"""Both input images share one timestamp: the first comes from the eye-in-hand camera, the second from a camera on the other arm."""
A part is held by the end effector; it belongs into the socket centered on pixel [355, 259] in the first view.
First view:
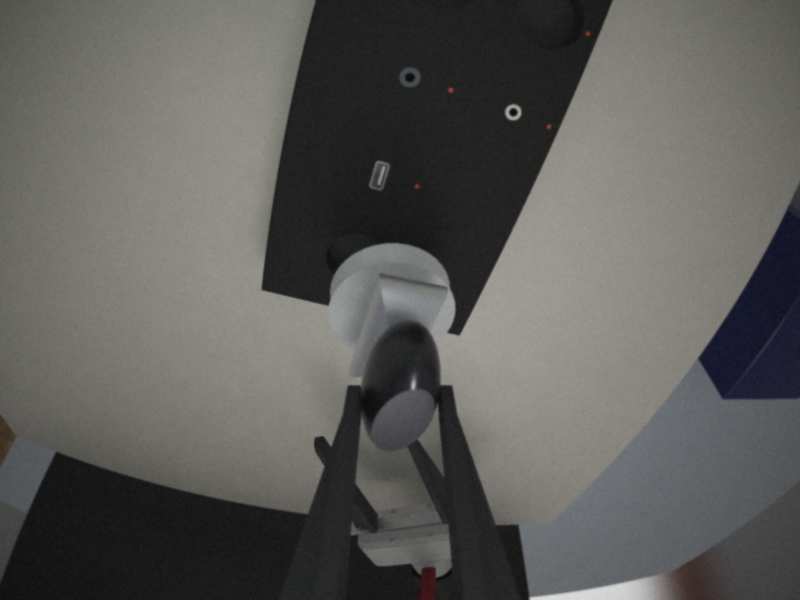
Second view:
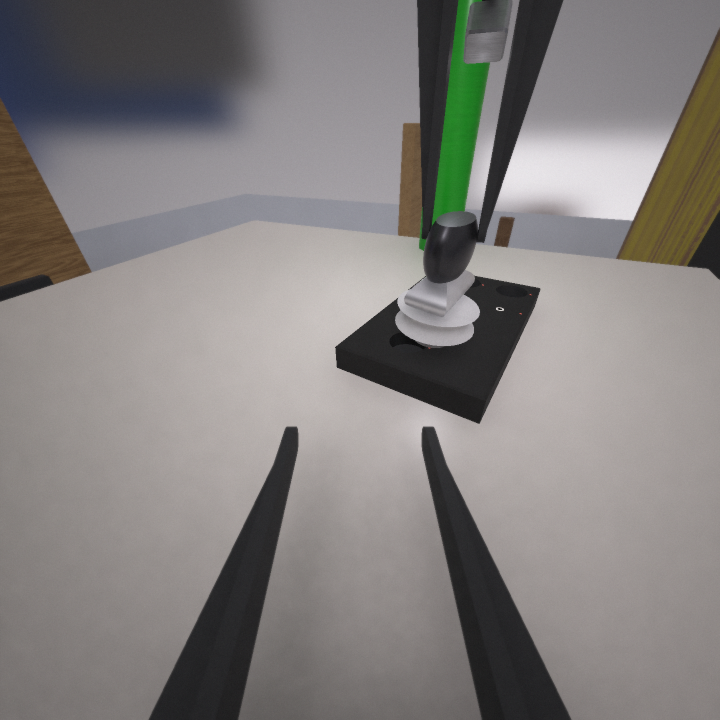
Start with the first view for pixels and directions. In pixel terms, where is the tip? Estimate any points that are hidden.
(389, 279)

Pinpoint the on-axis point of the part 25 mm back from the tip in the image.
(391, 311)

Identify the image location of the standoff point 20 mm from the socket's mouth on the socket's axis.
(351, 281)

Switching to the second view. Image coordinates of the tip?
(431, 336)

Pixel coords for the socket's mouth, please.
(408, 341)

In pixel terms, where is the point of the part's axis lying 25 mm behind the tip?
(437, 308)

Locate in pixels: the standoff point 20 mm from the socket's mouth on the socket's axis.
(410, 319)

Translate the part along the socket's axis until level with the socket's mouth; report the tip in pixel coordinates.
(429, 348)

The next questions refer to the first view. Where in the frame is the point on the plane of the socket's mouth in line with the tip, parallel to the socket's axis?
(389, 268)

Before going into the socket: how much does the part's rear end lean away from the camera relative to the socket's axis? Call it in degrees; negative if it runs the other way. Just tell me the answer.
1

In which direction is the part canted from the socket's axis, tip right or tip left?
left

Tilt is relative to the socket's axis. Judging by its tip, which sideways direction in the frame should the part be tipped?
Right

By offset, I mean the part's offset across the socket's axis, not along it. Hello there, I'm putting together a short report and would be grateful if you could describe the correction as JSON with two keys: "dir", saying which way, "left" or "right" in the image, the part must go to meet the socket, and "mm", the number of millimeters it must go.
{"dir": "left", "mm": 18}

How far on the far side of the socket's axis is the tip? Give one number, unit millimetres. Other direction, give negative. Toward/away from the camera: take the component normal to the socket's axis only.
3

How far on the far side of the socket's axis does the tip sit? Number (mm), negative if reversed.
3
